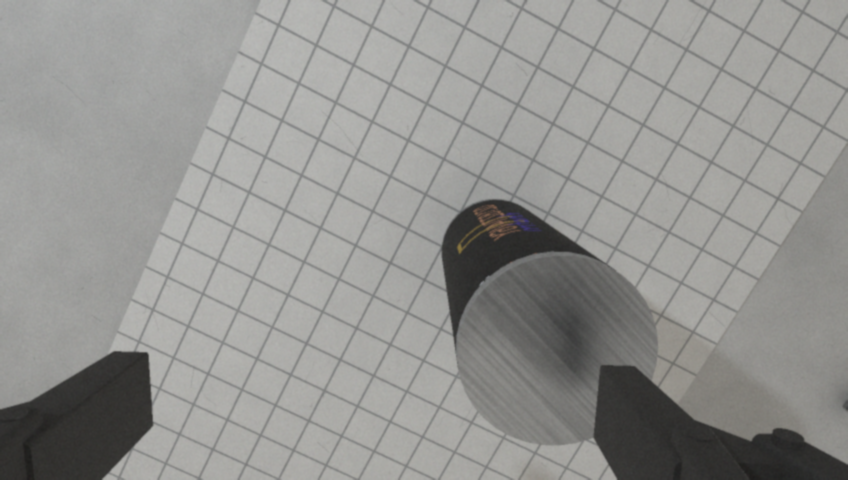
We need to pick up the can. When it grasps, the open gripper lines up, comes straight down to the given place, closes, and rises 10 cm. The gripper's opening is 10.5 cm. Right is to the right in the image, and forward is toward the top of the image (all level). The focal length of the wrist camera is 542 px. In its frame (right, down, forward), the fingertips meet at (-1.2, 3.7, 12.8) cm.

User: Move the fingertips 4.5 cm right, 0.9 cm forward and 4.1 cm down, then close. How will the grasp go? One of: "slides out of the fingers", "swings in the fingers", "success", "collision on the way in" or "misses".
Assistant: success
